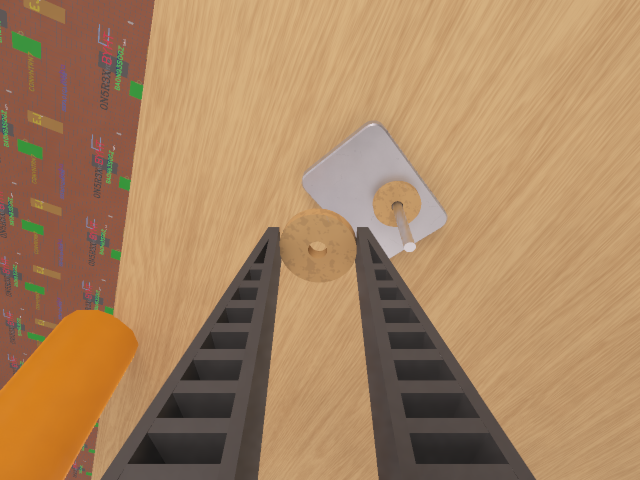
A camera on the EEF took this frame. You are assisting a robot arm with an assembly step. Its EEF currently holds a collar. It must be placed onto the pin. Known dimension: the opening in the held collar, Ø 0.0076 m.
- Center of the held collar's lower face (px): (318, 242)
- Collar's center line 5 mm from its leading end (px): (317, 248)
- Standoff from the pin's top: 39 mm
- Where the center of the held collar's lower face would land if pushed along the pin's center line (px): (322, 200)
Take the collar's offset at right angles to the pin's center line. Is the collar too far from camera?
No
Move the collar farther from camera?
Yes
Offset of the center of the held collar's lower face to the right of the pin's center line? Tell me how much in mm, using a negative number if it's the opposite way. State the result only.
-41
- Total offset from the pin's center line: 54 mm
